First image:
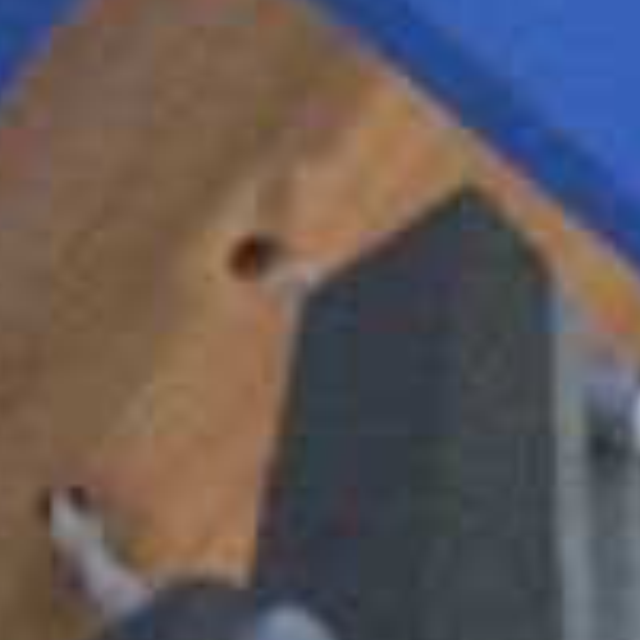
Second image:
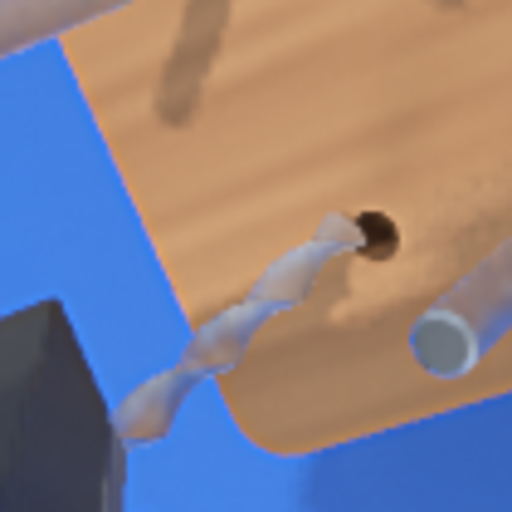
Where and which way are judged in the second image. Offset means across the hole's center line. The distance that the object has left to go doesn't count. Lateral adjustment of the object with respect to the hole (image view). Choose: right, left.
Right
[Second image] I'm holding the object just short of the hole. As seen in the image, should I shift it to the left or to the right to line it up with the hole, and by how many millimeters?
To the right, 1.1 mm
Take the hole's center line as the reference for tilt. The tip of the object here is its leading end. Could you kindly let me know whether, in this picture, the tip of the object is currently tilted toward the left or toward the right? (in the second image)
The tip is tilted toward the right.
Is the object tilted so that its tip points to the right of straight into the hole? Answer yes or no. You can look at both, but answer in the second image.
yes
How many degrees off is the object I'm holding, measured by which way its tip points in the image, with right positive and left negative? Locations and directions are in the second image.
5°
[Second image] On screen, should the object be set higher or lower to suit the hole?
lower
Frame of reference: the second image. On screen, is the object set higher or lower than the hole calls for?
higher
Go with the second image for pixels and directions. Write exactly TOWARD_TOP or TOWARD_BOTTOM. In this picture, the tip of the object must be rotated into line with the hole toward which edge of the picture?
TOWARD_BOTTOM
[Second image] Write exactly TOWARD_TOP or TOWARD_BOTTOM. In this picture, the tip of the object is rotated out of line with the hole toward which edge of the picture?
TOWARD_TOP
